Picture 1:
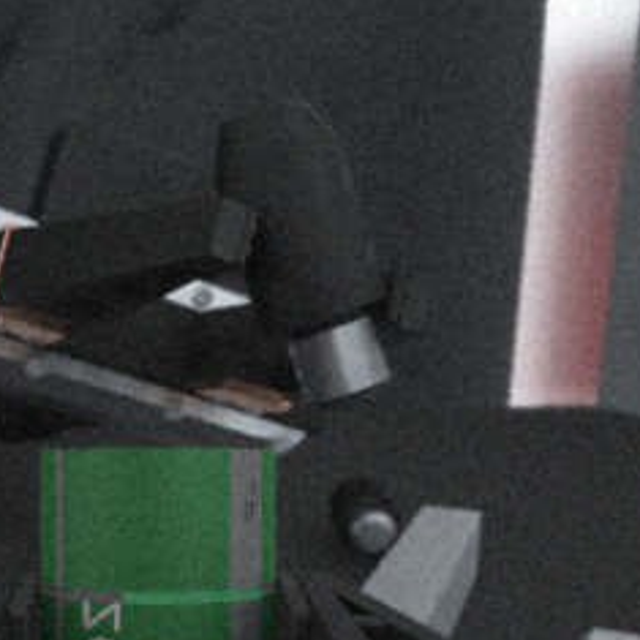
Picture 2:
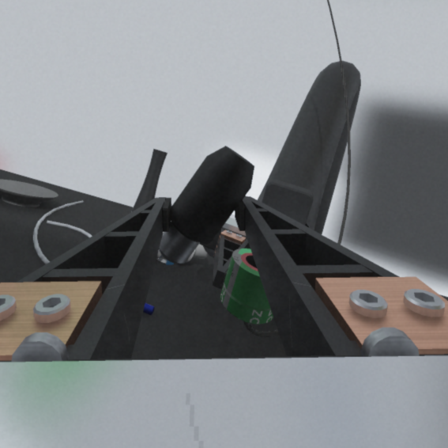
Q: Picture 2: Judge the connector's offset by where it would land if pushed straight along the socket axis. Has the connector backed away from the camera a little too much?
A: No
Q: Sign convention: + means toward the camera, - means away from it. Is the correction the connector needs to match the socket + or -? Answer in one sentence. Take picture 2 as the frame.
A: The correction is -.
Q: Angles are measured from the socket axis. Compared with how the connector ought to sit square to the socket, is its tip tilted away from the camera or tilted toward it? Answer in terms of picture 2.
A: Toward it
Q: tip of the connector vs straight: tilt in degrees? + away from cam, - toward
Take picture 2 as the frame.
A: -4°
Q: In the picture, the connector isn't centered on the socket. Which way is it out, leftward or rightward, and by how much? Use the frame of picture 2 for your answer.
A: Leftward, 37.7 mm
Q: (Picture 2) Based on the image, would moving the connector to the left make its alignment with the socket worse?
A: Yes
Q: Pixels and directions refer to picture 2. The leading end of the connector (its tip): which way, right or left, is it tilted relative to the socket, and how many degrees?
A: Left, 20°
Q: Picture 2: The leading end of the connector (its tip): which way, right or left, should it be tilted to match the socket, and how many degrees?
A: Right, 20°
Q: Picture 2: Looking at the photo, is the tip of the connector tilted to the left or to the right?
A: To the left.
